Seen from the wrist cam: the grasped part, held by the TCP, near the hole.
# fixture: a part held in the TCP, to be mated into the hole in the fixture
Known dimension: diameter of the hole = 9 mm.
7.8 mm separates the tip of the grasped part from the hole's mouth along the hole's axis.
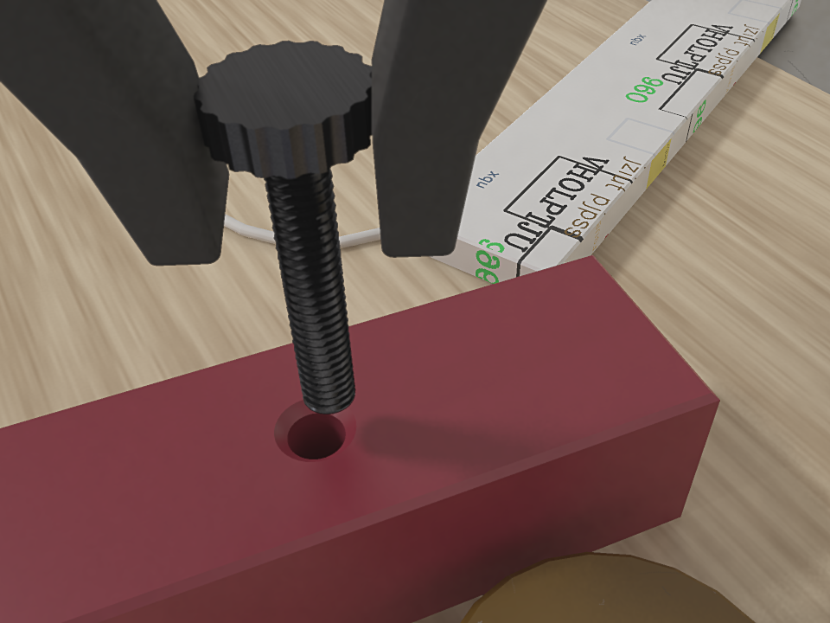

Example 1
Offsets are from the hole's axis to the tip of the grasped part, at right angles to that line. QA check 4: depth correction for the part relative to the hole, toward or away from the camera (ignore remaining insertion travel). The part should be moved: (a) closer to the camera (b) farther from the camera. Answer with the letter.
b

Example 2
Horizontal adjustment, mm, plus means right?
-2.8 mm

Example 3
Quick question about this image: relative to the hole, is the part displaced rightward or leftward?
It's displaced rightward.

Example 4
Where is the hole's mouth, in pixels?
(315, 428)

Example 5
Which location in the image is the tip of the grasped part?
(329, 395)

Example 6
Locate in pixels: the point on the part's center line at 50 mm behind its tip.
(285, 85)

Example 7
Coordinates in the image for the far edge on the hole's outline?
(312, 406)

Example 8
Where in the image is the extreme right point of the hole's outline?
(344, 423)

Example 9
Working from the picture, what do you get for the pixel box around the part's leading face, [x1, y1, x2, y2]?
[303, 375, 355, 415]

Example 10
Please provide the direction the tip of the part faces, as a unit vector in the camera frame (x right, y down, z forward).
[0.02, 0.73, 0.69]

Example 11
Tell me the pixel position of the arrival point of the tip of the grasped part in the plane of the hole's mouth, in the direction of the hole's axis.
(334, 428)

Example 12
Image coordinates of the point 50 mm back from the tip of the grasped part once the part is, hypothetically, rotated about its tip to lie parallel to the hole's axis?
(285, 85)

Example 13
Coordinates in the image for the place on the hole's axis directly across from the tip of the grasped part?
(309, 395)
